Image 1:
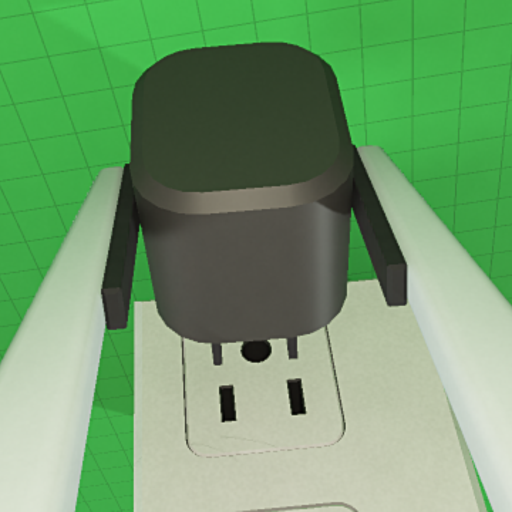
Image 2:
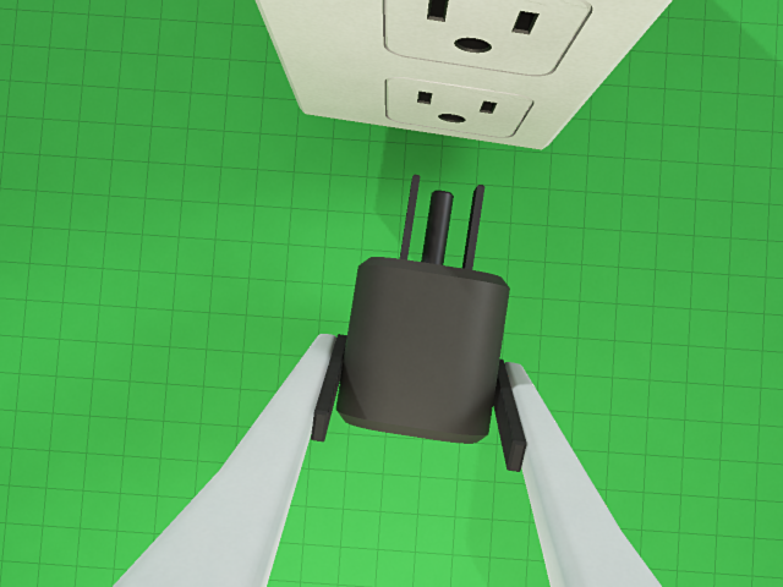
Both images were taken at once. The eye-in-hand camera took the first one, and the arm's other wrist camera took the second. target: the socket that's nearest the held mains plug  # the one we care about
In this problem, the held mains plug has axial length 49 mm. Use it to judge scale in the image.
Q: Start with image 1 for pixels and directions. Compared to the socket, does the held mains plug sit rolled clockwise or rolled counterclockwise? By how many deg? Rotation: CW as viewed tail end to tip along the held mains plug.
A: Clockwise, 1 degree
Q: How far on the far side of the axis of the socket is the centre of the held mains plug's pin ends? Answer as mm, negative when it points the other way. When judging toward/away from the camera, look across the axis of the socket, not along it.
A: 0.6
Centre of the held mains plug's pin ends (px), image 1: x=252, y=323
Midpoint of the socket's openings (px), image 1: x=259, y=375
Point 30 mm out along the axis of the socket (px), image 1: x=252, y=274
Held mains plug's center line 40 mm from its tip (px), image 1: x=240, y=158
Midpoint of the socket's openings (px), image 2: x=454, y=110
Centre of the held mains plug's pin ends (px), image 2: x=445, y=187
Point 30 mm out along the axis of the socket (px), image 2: x=432, y=254
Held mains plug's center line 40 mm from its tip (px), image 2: x=415, y=381
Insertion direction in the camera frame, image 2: [0.15, -0.99, 0.05]
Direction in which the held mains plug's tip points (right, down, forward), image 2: [0.15, -0.99, 0.05]
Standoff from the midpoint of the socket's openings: 15.9 mm
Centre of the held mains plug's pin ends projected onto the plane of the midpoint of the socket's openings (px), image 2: x=456, y=111
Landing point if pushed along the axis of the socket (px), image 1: x=255, y=373
